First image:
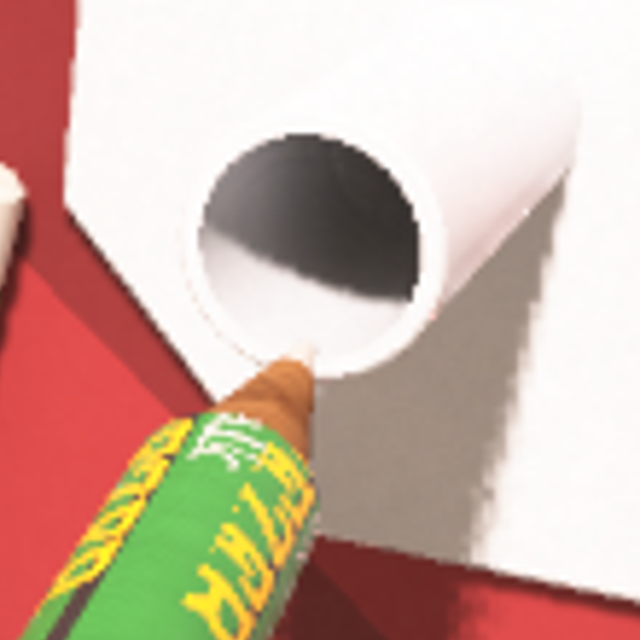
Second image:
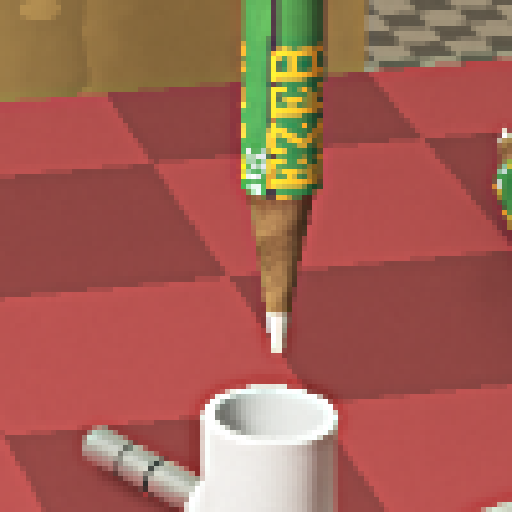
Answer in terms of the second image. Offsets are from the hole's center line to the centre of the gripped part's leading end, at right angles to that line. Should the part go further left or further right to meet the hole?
left

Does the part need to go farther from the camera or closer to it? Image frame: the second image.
Closer to the camera, by 5.4 mm.

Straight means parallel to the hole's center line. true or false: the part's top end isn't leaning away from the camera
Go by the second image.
false

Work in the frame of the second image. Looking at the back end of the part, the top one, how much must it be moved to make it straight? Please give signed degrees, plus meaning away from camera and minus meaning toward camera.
-7°
